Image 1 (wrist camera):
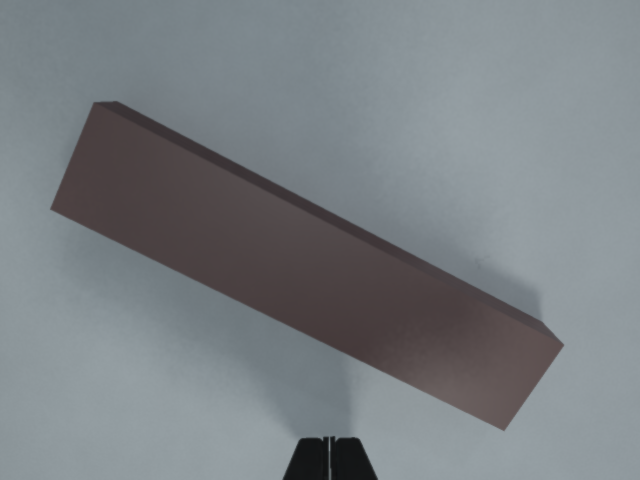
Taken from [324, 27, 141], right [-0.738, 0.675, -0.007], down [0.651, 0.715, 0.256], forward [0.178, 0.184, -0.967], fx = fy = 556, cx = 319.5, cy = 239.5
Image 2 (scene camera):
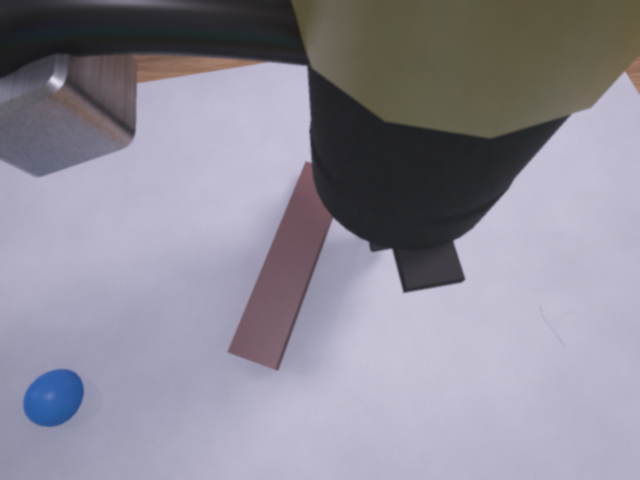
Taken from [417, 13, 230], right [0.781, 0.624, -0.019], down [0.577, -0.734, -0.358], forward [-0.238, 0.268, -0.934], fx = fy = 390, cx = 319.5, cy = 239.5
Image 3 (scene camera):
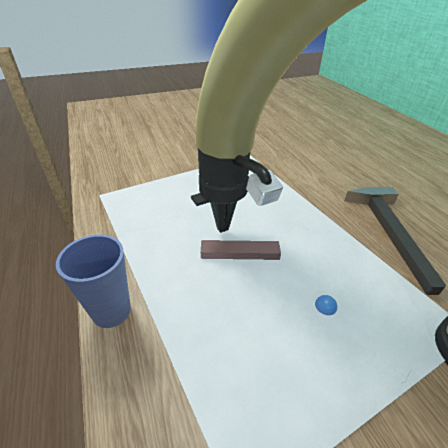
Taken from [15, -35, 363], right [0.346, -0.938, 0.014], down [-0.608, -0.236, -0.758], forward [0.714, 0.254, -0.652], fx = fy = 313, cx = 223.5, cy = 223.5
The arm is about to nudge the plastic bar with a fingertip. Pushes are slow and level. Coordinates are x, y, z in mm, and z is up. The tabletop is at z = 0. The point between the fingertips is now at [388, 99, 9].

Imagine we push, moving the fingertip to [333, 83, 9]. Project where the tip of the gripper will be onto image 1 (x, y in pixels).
[448, 287]

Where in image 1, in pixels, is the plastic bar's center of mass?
[315, 269]

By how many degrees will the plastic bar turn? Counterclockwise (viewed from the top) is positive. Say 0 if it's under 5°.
28

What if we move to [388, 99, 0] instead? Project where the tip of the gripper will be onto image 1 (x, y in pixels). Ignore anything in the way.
[329, 437]
